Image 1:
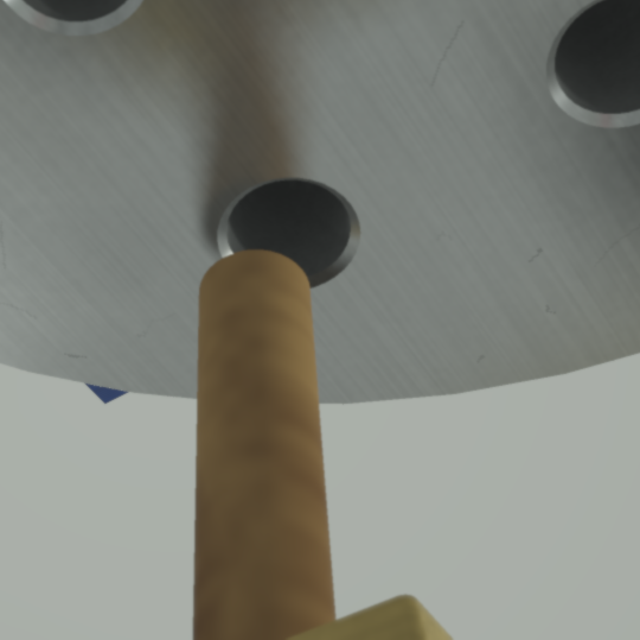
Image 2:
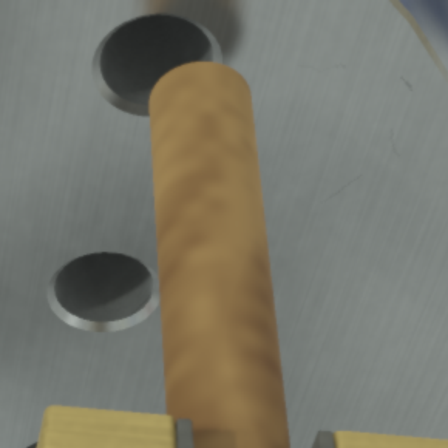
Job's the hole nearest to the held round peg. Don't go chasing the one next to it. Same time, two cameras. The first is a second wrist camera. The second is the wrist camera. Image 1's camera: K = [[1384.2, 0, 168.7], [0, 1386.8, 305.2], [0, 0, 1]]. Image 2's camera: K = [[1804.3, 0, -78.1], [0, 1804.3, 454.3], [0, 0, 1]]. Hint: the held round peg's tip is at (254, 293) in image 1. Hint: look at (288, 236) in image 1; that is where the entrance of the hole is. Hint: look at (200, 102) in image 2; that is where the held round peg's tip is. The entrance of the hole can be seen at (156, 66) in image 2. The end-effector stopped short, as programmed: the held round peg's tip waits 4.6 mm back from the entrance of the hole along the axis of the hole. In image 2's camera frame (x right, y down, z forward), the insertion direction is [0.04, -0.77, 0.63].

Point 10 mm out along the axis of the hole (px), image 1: (293, 317)
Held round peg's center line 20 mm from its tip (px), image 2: (213, 266)
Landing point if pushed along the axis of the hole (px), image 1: (253, 258)
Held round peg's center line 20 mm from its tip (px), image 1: (260, 481)
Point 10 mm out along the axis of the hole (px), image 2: (161, 142)
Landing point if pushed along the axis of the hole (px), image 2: (197, 68)
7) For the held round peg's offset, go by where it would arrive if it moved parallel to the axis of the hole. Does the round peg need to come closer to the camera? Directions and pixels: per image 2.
Yes.
